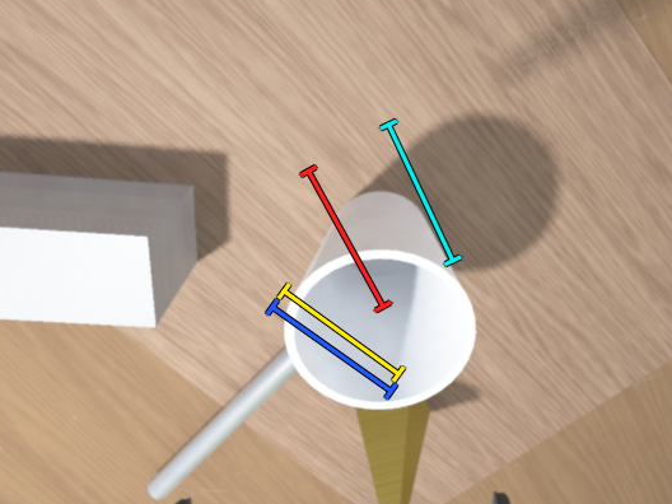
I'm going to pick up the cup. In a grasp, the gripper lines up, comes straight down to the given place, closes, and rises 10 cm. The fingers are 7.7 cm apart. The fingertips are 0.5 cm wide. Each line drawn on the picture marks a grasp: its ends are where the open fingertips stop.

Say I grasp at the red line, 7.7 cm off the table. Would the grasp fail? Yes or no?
No
